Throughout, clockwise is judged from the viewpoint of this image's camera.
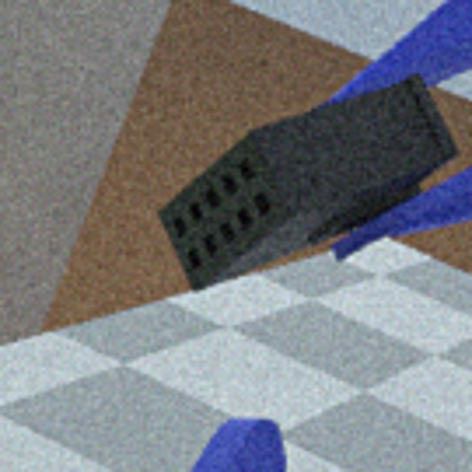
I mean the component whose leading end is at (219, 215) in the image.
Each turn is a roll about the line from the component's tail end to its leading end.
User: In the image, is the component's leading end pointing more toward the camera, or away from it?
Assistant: toward
